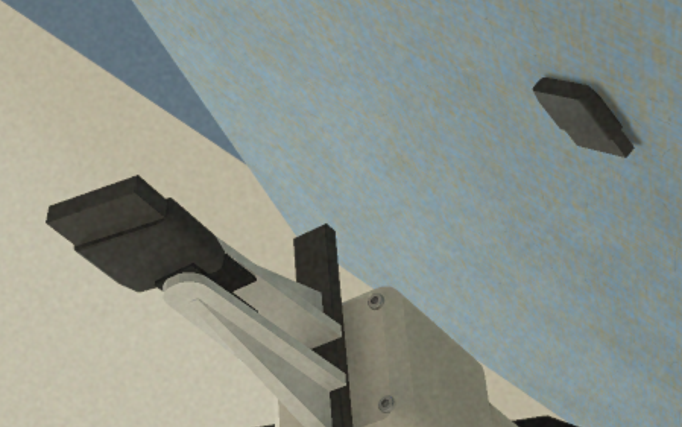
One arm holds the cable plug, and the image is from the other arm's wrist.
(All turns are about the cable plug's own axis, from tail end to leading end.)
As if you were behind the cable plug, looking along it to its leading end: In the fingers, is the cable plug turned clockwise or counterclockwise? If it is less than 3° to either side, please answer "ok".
counterclockwise
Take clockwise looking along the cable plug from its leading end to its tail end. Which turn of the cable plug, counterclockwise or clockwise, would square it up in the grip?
counterclockwise
